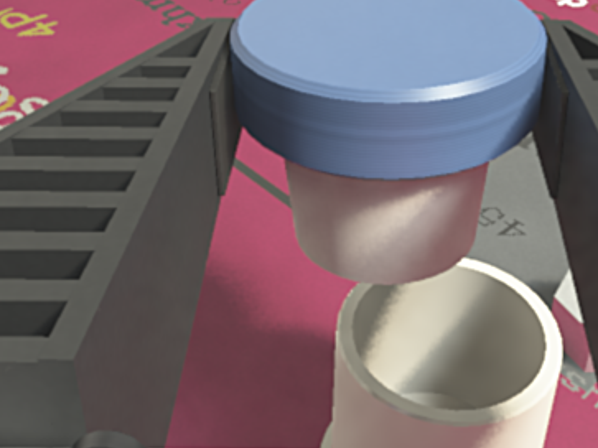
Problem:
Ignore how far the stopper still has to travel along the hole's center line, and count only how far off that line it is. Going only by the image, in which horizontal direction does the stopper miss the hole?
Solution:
Leftward

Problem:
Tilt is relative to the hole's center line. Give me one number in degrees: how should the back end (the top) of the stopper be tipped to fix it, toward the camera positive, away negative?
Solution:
+4°

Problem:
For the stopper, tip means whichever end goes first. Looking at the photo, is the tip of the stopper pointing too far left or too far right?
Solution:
It's pointing too far right.

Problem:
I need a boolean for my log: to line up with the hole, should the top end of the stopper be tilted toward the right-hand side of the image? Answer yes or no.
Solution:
yes

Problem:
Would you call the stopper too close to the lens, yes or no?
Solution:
No
